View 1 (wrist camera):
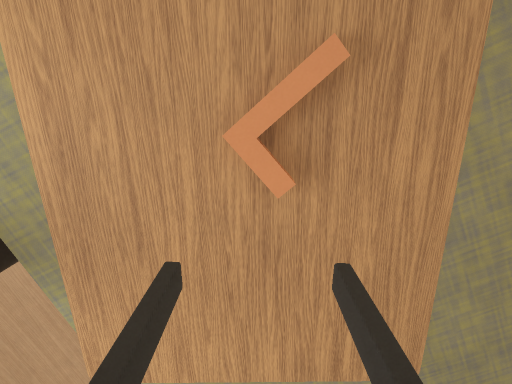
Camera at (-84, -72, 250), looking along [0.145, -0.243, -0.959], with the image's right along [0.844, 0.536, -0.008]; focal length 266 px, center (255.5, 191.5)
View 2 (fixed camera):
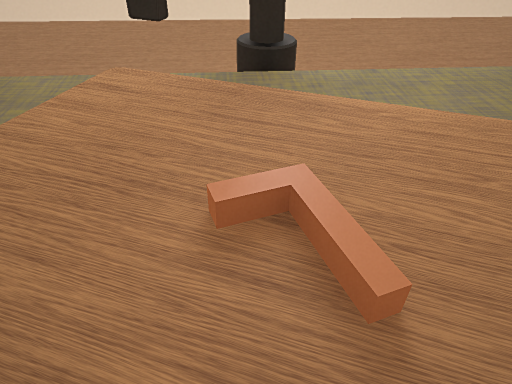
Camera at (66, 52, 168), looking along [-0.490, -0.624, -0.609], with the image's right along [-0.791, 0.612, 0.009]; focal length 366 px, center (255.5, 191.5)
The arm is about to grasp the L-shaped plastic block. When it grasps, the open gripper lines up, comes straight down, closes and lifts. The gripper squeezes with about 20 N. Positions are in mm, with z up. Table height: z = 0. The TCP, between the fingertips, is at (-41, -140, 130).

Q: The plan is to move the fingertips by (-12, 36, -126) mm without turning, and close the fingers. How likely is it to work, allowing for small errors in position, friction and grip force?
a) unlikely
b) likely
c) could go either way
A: b

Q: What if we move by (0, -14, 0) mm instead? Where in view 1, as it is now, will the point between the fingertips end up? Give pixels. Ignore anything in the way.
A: (243, 294)
